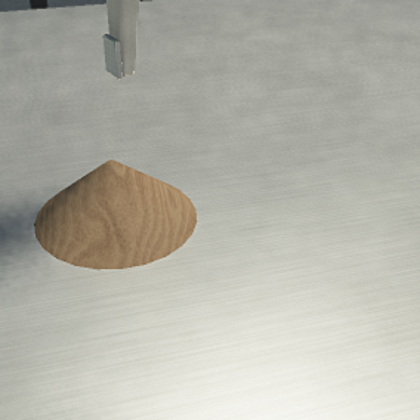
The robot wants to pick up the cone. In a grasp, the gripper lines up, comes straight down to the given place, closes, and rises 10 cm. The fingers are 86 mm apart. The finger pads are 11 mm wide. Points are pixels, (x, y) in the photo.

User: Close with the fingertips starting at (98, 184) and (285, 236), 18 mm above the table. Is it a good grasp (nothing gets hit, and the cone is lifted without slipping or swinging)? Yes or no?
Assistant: No
